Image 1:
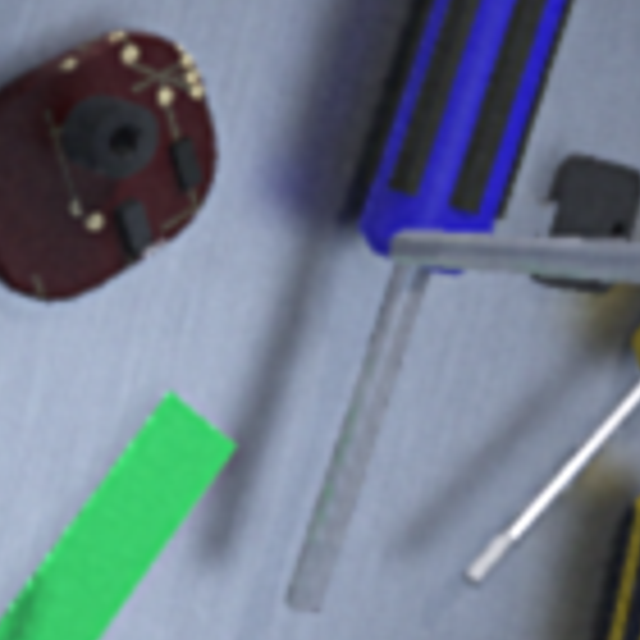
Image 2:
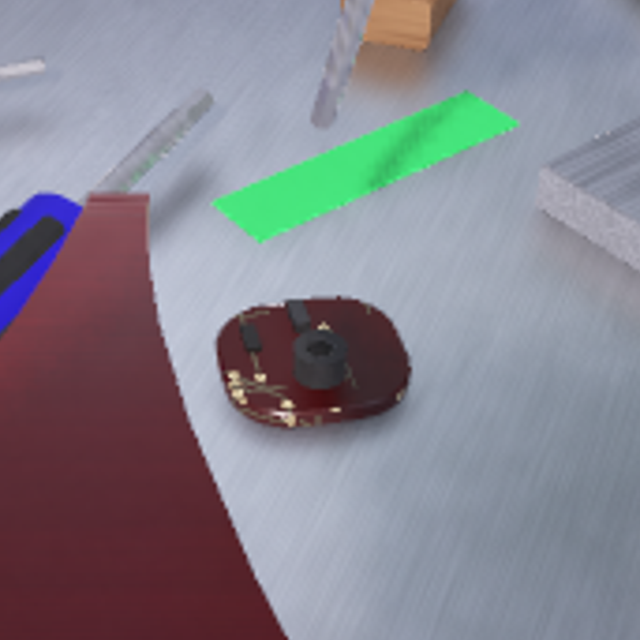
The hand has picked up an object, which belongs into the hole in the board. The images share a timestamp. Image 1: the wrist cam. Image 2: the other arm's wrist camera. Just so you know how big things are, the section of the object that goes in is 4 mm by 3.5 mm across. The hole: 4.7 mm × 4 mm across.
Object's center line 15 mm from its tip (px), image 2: [342, 56]
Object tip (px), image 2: [321, 121]
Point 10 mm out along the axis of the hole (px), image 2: [322, 303]
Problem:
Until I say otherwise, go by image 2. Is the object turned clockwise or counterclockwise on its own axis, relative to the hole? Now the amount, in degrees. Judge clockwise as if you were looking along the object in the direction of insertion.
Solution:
Unclear from this view: probably between 23° clockwise and 14° counterclockwise. I'd look again from closer, or from another side.
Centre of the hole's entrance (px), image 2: [320, 346]
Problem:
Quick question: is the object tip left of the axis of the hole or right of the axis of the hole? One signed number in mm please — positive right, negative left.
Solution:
-1
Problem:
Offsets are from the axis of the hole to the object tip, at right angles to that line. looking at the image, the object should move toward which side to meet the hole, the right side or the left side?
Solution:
the right side
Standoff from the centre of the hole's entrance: 45 mm
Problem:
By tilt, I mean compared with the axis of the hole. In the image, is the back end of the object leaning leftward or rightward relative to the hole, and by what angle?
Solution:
Rightward, 10°
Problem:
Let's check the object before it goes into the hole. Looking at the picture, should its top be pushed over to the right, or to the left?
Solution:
Left
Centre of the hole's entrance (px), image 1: [126, 141]
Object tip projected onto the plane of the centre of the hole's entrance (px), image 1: [136, 159]
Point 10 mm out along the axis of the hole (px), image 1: [181, 159]
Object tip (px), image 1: [402, 247]
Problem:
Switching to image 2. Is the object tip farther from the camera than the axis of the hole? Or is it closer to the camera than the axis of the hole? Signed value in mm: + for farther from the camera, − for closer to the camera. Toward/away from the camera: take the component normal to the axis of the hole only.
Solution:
+3
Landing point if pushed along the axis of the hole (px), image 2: [312, 336]
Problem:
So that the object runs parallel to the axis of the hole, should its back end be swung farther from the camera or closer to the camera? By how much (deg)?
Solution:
16° farther
